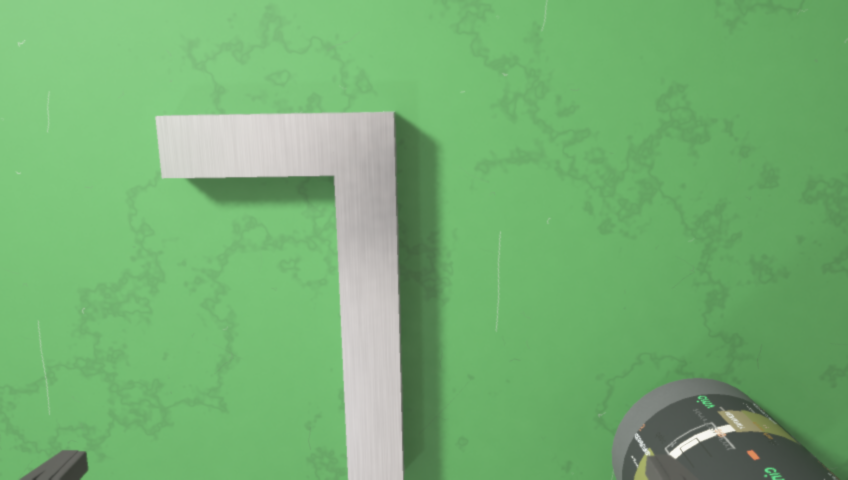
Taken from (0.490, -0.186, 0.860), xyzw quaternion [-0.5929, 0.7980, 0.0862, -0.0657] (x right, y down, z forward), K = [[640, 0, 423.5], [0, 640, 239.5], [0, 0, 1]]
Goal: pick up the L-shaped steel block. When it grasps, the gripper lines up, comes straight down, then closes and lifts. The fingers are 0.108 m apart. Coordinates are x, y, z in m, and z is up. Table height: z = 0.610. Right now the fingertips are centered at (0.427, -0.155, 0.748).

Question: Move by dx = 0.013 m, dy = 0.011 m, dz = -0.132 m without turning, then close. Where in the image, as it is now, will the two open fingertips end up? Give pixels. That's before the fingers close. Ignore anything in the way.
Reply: (220, 253) and (495, 256)

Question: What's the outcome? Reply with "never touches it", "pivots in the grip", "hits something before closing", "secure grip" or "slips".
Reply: secure grip

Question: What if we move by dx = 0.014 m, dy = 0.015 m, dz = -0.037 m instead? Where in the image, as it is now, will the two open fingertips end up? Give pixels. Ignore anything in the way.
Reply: (84, 346) and (522, 349)

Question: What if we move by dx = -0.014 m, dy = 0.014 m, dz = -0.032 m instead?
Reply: (123, 450) and (557, 454)
